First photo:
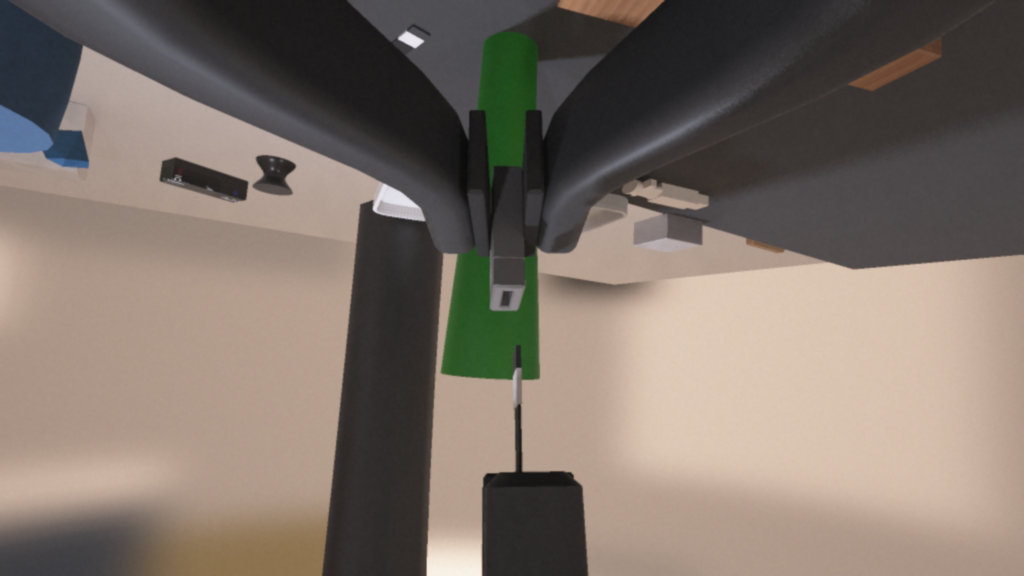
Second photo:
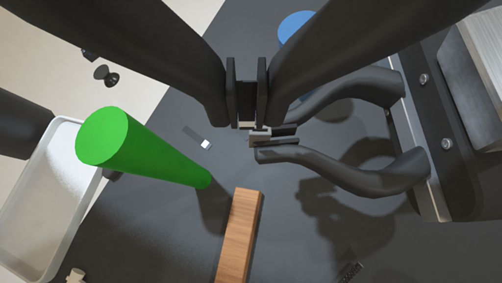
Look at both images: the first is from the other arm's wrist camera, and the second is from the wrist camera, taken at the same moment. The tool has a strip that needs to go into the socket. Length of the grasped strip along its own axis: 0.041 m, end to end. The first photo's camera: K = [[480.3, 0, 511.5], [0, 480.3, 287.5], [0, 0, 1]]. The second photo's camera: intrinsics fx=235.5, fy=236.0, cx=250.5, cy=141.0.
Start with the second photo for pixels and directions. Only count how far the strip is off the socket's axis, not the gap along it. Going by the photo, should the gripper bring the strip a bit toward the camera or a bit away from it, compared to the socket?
A bit away from the camera, 2.7 mm.
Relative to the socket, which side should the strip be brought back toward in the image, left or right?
Right
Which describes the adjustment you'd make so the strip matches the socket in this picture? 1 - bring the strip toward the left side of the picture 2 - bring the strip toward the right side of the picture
2
